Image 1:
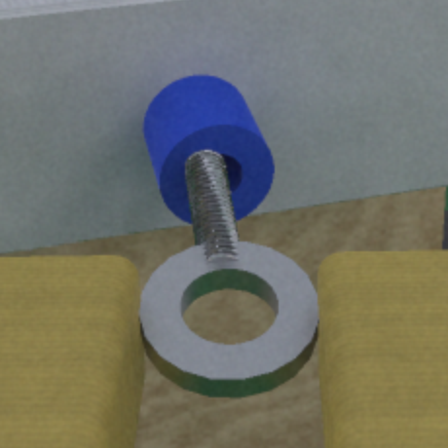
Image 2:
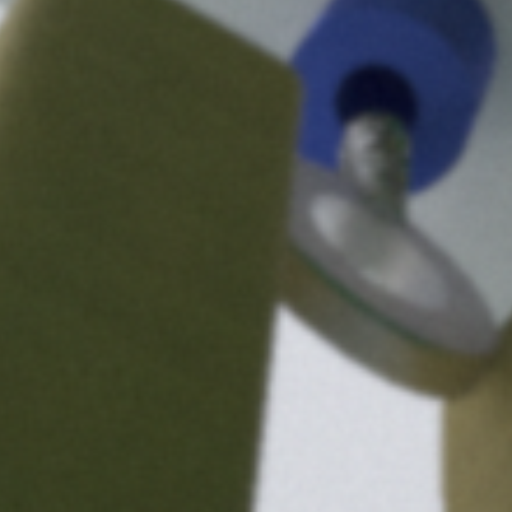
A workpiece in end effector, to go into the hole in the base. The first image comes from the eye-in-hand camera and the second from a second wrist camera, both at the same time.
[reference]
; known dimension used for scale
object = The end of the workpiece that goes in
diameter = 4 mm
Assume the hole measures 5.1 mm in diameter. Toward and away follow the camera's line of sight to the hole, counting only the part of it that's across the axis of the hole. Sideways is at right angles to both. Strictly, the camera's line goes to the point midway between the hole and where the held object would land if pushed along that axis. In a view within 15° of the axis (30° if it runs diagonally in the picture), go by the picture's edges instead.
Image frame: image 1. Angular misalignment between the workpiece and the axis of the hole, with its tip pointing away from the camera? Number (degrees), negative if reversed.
-6
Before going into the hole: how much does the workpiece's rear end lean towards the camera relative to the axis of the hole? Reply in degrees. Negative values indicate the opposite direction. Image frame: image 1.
-6
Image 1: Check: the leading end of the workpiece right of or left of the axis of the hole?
Left
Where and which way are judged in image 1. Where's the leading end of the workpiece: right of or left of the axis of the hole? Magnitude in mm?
0.8 mm left
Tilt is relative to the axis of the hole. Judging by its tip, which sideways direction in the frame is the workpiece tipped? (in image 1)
Right
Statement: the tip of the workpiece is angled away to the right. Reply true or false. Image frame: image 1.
true
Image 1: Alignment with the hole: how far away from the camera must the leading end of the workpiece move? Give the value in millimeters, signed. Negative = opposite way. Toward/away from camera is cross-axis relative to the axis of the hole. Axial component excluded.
2.1
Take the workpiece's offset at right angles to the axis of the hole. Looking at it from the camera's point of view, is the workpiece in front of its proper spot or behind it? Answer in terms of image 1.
front
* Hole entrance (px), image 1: [217, 176]
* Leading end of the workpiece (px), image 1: [204, 164]
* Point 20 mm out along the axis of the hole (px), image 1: [269, 308]
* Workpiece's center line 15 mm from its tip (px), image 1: [223, 280]
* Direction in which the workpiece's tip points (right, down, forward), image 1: [-0.13, -0.49, 0.86]
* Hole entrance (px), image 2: [376, 105]
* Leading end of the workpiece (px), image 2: [376, 146]
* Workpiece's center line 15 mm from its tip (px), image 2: [367, 241]
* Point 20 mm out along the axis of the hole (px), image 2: [297, 253]
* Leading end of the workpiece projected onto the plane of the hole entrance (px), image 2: [377, 143]
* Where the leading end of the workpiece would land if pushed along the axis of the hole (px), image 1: [203, 162]
